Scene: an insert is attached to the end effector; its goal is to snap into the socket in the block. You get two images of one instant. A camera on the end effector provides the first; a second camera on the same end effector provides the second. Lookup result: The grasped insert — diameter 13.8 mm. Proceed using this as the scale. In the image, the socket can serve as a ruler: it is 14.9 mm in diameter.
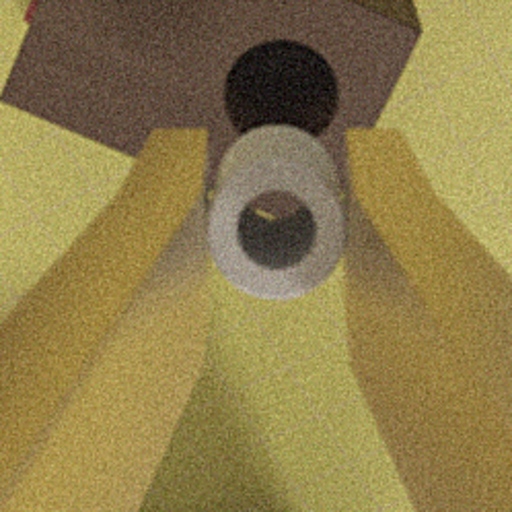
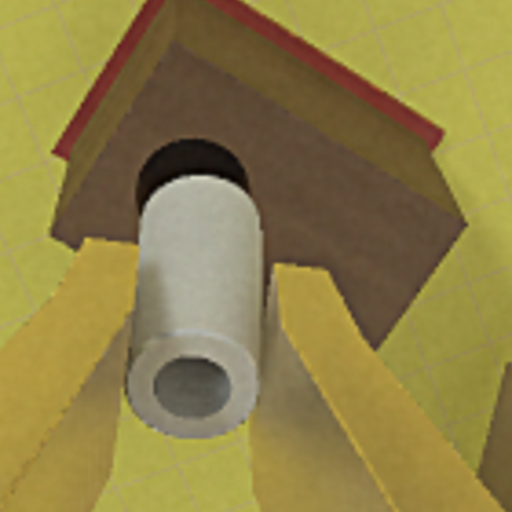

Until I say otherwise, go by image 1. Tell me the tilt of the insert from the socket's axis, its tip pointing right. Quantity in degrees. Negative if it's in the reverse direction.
+0.1
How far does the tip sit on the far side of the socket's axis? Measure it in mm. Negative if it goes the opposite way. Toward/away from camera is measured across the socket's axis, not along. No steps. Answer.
+3.2
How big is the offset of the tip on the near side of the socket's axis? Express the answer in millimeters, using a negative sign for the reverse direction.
-3.2
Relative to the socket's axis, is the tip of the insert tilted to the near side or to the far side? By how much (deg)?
13.0° to the far side
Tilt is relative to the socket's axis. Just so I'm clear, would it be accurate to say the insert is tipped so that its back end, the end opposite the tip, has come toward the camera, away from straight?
Yes
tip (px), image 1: (277, 185)
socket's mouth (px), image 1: (280, 95)
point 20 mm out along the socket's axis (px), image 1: (281, 148)
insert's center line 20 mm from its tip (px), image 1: (276, 212)
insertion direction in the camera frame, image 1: [0.01, -0.35, 0.94]
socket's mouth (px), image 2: (192, 193)
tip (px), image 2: (200, 227)
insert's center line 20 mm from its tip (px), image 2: (195, 326)
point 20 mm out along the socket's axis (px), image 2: (192, 243)
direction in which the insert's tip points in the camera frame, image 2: [0.04, -0.55, 0.83]
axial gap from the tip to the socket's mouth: 23.6 mm
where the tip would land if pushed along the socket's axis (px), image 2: (200, 170)
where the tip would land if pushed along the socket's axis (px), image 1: (277, 119)
